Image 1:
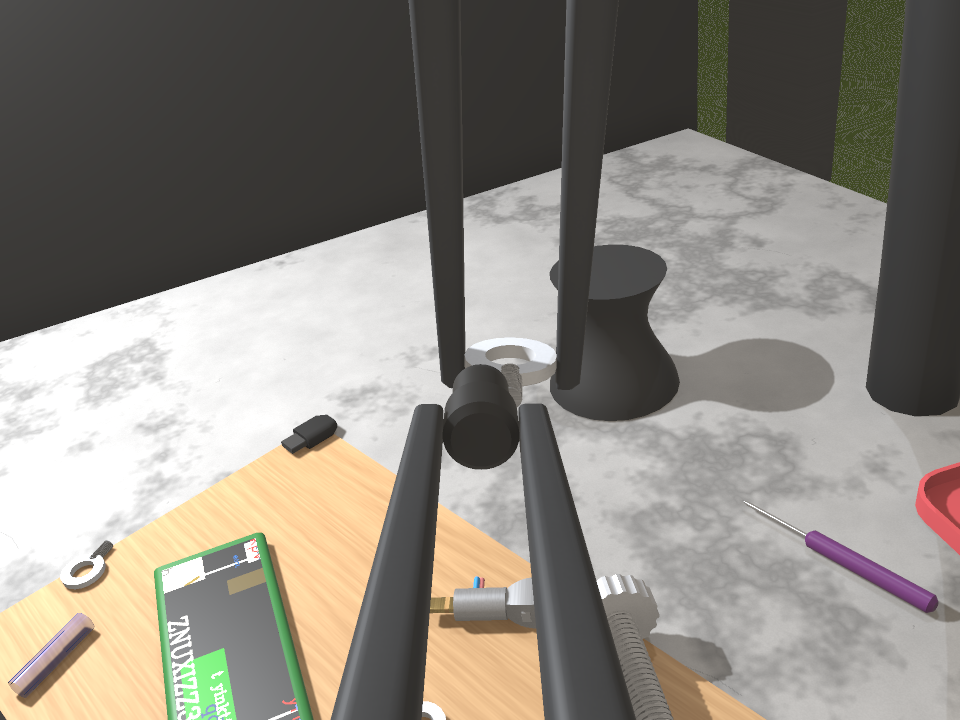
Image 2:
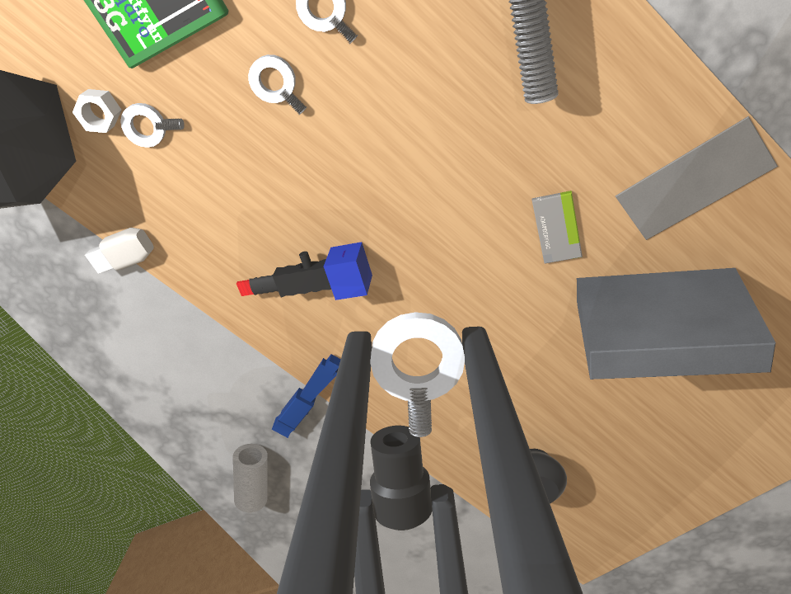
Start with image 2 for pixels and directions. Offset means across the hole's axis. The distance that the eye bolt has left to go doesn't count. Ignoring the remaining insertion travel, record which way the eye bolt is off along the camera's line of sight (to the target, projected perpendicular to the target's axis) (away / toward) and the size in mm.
Away, 2.1 mm
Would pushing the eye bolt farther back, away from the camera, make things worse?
Yes
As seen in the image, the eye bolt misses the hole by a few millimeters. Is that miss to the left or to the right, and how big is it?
To the right, 6.7 mm
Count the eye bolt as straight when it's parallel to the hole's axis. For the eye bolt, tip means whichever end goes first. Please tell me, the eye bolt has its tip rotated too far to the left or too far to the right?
Too far to the left.
